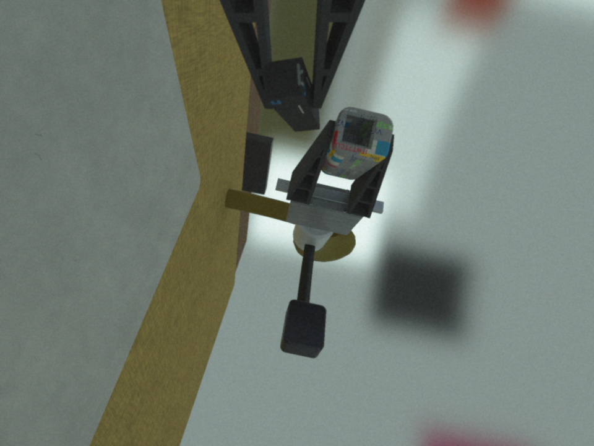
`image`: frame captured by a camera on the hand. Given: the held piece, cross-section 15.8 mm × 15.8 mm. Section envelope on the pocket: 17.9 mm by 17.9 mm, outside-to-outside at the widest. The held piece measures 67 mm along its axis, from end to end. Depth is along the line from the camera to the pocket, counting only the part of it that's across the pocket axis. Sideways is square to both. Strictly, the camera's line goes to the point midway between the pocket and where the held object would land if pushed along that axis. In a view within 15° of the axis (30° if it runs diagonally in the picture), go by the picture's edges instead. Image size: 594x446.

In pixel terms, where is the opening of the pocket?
(358,129)
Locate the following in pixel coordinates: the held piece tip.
(307,118)
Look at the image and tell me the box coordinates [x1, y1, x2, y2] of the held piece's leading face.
[295, 105, 318, 130]
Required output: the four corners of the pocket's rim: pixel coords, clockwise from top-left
(347,113), (374,119), (369,146), (342,140)
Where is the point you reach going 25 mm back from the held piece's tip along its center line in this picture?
(300,107)
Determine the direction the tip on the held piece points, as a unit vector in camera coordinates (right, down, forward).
[0.18, -0.10, 0.98]
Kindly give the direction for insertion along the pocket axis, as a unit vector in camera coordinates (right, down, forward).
[-0.04, 0.04, 1.00]
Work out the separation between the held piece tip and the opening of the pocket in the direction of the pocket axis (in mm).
3
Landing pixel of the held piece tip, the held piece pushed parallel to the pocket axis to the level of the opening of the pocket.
(306,119)
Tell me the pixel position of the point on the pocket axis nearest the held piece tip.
(359,128)
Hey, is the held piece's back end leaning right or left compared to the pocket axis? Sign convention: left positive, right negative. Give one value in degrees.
8
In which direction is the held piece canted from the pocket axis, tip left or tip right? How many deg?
8° right
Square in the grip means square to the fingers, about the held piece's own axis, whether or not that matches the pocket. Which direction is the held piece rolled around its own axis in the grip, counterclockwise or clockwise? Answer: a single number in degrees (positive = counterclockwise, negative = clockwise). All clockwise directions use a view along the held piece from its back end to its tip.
3
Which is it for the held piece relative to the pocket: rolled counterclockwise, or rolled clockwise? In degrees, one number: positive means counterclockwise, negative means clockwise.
15
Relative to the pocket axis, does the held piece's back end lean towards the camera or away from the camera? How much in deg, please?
13° towards
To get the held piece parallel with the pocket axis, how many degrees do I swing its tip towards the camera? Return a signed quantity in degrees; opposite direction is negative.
13
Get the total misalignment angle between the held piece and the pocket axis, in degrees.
15
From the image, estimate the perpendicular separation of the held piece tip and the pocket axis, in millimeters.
34
